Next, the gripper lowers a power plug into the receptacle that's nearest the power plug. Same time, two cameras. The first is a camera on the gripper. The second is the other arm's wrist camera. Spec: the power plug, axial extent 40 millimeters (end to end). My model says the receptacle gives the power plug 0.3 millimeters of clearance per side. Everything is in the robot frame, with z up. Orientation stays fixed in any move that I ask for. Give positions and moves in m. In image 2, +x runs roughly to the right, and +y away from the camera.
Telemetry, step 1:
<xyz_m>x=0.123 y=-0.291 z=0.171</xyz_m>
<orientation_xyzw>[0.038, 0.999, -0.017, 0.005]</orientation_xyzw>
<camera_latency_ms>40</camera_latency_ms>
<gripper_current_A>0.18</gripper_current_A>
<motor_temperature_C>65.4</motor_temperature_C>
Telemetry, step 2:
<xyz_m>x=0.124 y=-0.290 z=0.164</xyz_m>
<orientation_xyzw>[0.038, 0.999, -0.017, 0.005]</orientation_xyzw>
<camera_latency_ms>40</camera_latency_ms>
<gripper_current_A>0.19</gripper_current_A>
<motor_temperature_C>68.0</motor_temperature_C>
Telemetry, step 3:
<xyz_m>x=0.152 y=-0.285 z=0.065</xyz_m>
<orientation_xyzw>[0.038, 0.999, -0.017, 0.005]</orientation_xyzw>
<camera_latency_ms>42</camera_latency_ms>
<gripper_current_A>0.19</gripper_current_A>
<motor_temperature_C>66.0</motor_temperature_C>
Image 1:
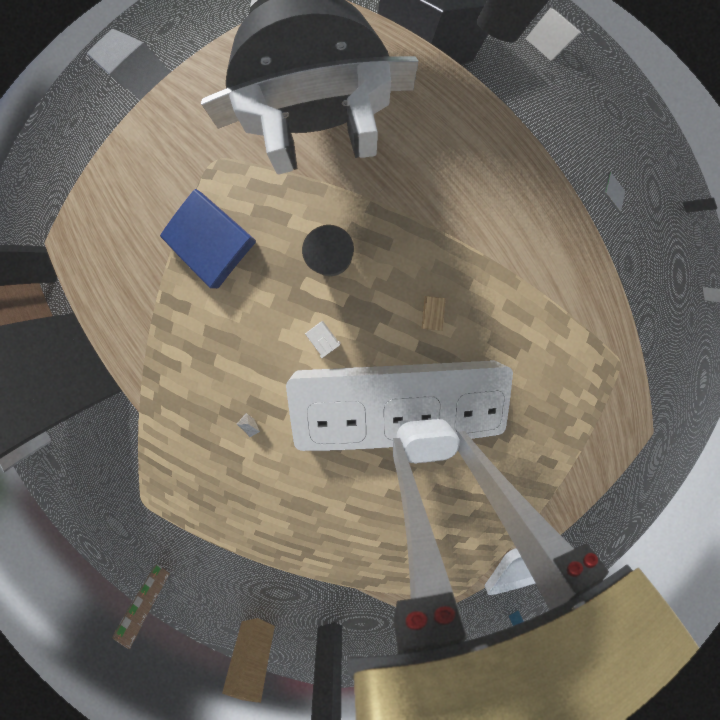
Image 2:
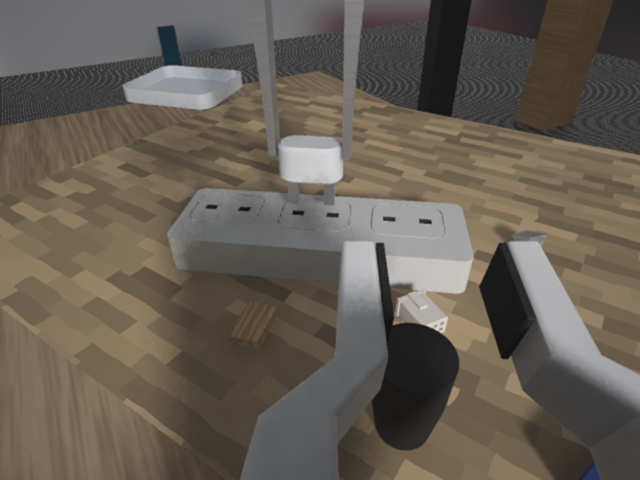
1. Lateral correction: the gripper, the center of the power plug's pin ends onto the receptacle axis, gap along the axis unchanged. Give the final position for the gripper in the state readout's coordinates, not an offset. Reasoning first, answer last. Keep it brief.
Now at x=0.152 y=-0.285 z=0.065
Move by x=0.002 y=0.002 z=0.000
x: 0.152 + 0.002 = 0.154
y: -0.285 + 0.002 = -0.283
z: 0.065 + 0.000 = 0.065
Answer: x=0.154 y=-0.283 z=0.065
